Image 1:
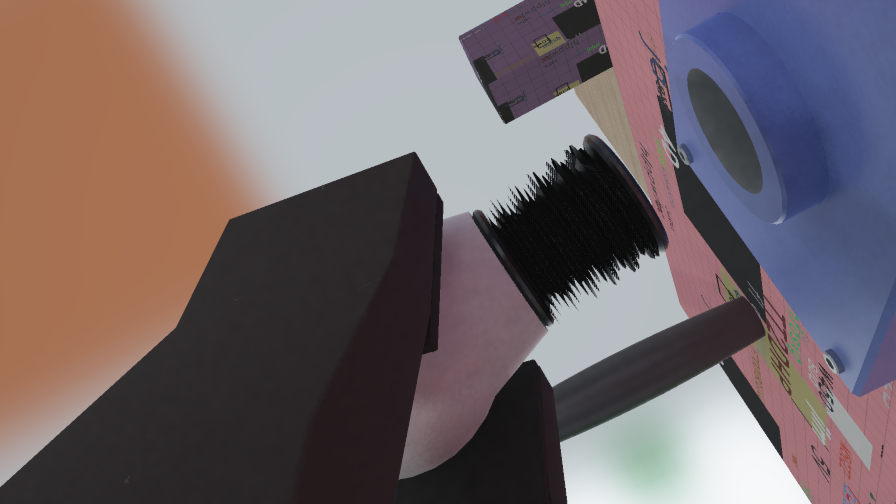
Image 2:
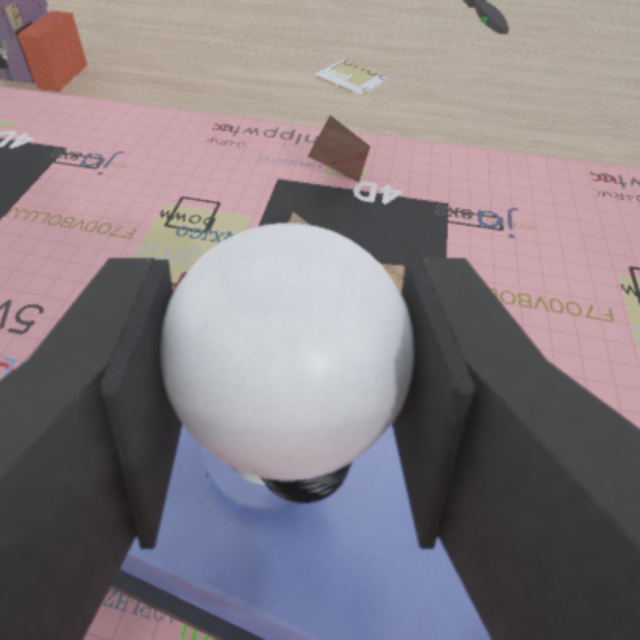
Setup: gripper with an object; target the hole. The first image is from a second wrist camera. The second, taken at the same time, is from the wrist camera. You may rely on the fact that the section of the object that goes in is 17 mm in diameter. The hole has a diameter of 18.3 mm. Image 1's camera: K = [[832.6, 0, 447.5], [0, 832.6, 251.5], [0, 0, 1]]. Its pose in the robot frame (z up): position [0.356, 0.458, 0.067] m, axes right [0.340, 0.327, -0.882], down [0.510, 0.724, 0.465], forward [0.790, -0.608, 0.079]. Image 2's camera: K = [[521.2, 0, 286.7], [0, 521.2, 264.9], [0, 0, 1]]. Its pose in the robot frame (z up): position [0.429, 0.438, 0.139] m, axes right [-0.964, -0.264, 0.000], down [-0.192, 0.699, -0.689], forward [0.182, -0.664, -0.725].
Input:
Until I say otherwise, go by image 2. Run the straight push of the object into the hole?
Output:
Not yet. Tilt the object's back end 5 degrees to the right and 4 degrees away from the viewer, pivoting on its leading end. Move the object 0.0066 m to the left and 0.0101 m away from the viewer. Then slide it straight in.
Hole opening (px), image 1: [723, 131]
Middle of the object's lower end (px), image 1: [629, 190]
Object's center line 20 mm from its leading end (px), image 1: [487, 285]
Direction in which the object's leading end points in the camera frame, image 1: [0.83, -0.56, -0.07]
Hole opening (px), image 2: [268, 439]
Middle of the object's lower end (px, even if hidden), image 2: [303, 454]
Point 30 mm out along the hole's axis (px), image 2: [263, 357]
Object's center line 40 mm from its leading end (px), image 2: [283, 325]
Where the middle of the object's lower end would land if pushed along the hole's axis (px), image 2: [301, 489]
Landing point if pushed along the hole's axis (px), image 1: [753, 125]

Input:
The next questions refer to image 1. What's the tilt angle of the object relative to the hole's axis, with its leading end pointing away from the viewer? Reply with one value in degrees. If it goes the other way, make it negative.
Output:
0
